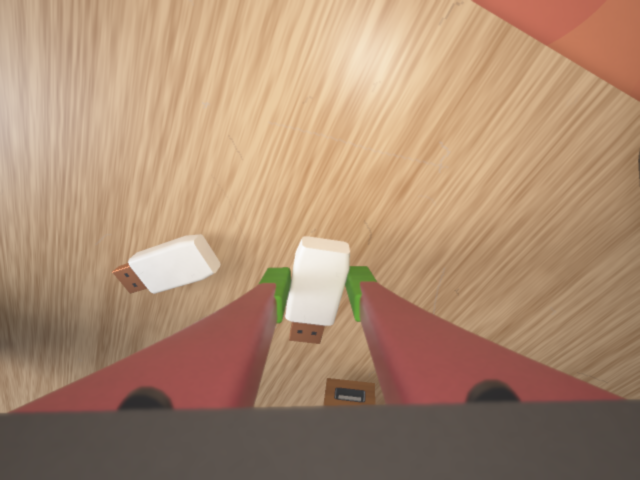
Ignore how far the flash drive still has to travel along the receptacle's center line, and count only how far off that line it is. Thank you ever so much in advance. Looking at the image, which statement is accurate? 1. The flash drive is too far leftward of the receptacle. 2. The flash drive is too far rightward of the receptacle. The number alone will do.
1
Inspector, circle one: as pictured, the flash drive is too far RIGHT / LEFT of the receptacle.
Left
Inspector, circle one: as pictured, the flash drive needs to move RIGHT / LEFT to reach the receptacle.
Right
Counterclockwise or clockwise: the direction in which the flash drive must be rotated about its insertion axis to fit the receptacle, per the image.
clockwise
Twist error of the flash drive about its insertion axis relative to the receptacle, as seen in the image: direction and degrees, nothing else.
counterclockwise 8°
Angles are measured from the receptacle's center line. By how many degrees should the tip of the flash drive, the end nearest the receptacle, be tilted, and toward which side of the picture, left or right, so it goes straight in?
11° to the right
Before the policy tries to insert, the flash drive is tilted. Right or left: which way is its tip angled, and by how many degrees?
Left, 11 degrees
